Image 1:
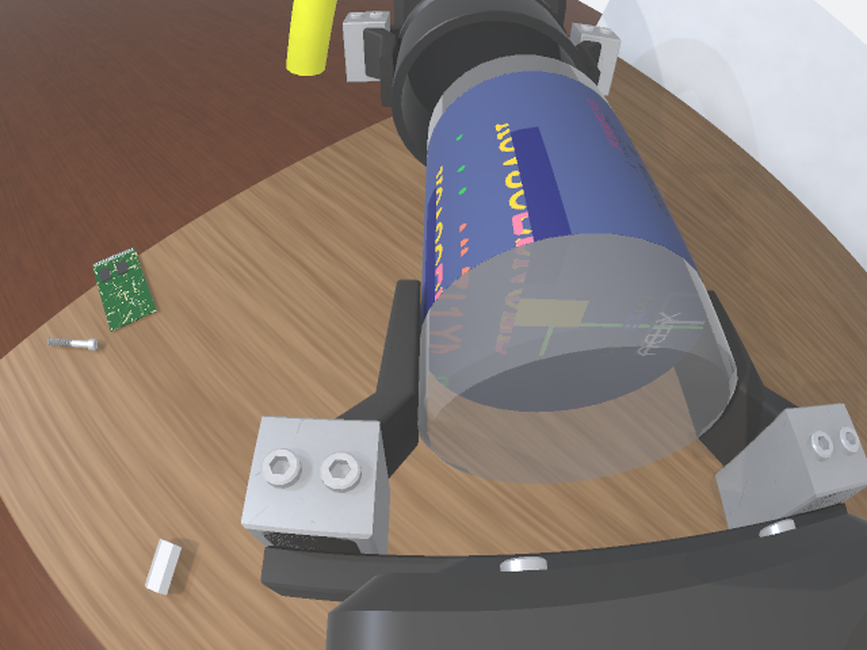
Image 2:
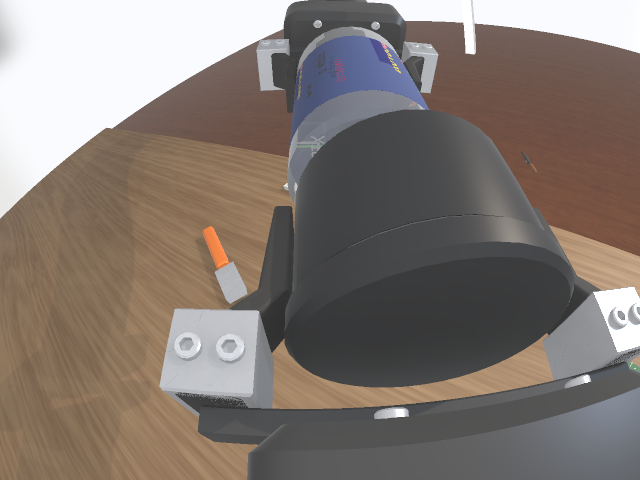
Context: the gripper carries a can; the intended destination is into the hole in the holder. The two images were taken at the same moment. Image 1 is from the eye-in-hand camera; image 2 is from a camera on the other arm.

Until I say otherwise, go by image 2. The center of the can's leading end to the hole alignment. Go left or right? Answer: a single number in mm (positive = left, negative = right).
-8.6

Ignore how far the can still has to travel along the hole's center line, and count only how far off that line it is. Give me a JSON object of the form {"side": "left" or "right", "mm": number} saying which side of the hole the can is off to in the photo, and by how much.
{"side": "left", "mm": 8.6}

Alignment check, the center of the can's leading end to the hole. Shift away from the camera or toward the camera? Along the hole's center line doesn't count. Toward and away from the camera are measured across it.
toward

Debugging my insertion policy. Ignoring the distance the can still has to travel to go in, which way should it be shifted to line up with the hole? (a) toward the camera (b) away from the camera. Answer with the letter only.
a

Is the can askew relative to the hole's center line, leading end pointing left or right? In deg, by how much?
0°

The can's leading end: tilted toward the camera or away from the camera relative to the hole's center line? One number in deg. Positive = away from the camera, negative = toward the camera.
0
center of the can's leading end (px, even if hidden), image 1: x=521, y=138
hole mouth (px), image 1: x=493, y=106
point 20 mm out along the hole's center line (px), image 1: x=500, y=136
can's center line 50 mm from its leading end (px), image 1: x=548, y=248
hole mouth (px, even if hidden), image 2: x=404, y=204
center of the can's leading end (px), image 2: x=372, y=186
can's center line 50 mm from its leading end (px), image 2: x=358, y=113
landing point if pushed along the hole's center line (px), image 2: x=377, y=213
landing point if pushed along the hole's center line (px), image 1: x=516, y=118
